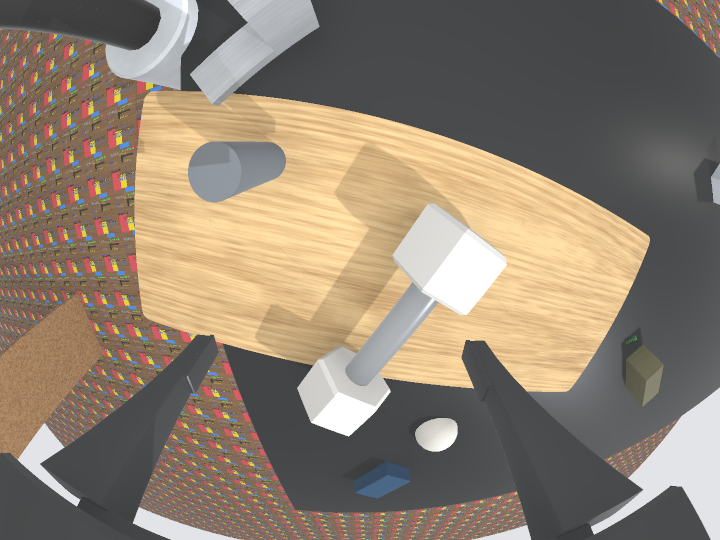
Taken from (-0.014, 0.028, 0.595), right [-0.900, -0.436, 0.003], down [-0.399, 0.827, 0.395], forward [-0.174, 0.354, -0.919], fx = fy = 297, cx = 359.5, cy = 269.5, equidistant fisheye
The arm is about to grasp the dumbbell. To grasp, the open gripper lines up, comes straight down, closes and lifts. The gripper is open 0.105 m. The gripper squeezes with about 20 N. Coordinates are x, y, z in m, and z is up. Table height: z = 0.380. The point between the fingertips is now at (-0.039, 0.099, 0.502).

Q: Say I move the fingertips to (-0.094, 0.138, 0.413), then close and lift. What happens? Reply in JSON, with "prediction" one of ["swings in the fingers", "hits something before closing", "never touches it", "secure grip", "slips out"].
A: {"prediction": "slips out"}

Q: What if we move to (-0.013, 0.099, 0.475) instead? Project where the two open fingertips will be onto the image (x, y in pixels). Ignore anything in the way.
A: (194, 291) and (403, 296)

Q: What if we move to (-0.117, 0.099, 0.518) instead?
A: (380, 432) and (577, 404)

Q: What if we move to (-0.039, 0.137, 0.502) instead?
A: (206, 393) and (416, 404)

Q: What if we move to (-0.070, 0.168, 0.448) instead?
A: (270, 382) and (418, 385)
